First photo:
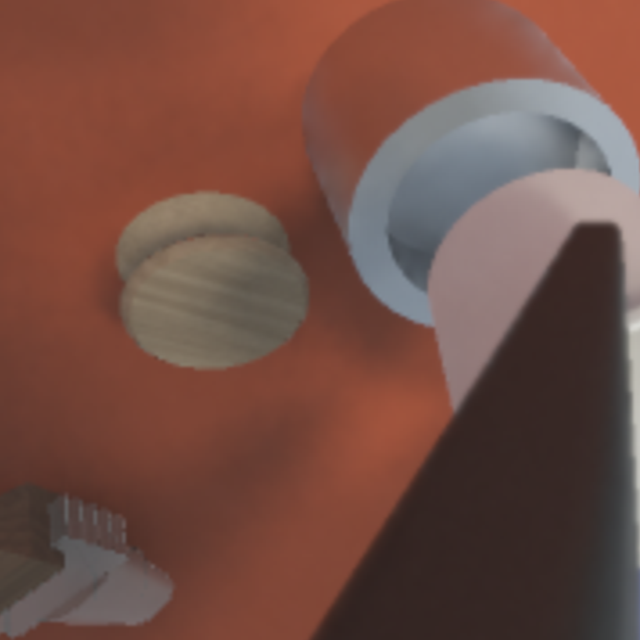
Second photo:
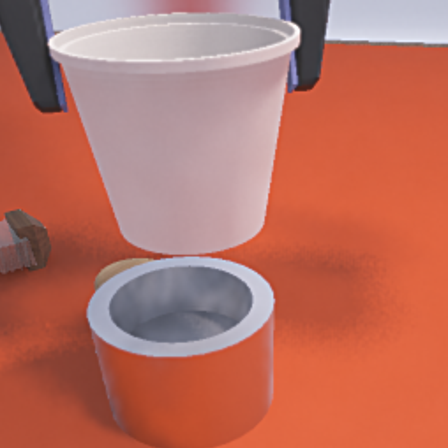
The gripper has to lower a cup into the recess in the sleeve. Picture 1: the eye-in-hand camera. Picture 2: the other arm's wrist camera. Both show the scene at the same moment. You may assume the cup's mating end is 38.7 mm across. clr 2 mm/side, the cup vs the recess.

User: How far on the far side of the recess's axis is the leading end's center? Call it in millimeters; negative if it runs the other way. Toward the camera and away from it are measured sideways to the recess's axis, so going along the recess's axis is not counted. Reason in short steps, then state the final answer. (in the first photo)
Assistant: The first photo: leading end at [547, 270], recess at [507, 215]
The second photo: leading end at [192, 221], recess at [181, 300]
Let g be the gap along the axis, d the offset away from the first photo's camera, and s the offset to the right in the first photo
s ≈ 0.7 mm
In the first photo it looks 10.8 mm out along the axis: 0.64 g + 0.77 d = 10.8
In the second photo it looks 20.8 mm out along the axis: 0.86 g - 0.16 d - 0.49 s = 20.8
Solving: g = 23.6 mm, d = -5.5 mm
=> -5.5
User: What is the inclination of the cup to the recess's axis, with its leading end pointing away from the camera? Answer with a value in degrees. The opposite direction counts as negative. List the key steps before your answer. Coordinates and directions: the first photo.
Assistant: If it were straight, the cup would be seen about 44° from end-on
It's seen about 44° from end-on
Its back end leans 44 - 44 = 0°
=> 0
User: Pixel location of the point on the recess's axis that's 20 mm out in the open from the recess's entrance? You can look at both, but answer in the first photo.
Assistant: [548, 279]
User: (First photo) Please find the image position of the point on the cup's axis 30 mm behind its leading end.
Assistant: [625, 391]
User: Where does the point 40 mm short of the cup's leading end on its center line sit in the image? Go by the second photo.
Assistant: [176, 47]
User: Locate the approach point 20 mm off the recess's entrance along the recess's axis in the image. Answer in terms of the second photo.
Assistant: [173, 237]
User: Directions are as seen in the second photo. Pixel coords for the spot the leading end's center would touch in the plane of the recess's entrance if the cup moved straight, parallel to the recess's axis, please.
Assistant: [199, 297]
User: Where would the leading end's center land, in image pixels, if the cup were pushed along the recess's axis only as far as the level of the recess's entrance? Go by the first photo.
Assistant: [497, 193]
